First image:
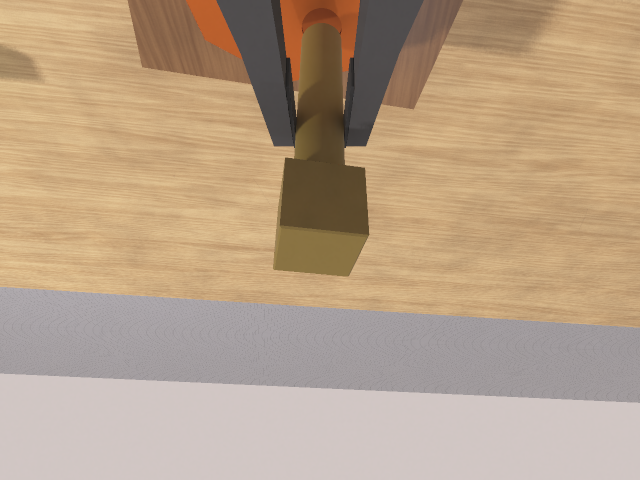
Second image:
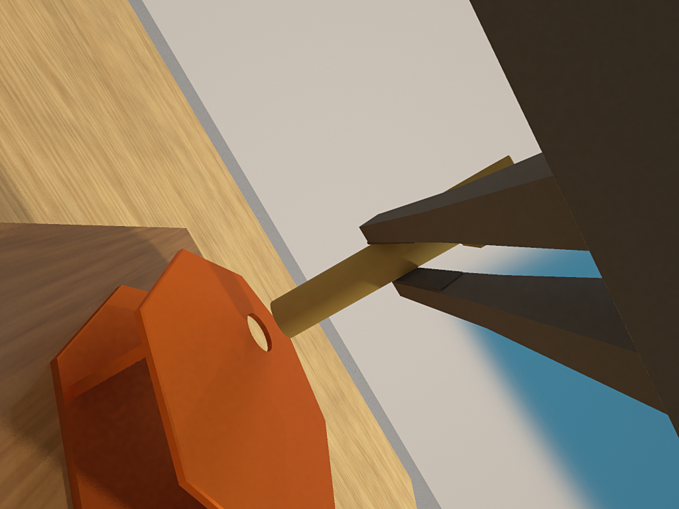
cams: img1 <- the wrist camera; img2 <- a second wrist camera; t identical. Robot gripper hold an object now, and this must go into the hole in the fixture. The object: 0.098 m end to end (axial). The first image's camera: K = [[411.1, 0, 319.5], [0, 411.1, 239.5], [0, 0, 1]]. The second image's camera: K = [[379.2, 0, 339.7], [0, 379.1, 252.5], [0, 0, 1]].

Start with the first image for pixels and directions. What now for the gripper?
It's lined up and straight, so push it straight in.
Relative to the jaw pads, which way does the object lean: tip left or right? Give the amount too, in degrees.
1° right
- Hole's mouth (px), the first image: (321, 28)
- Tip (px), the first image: (321, 42)
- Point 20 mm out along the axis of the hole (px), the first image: (320, 57)
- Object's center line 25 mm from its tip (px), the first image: (320, 82)
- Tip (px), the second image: (282, 319)
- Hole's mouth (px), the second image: (260, 332)
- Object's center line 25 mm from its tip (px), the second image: (338, 287)
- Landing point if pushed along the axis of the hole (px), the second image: (259, 331)
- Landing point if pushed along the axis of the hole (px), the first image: (321, 28)
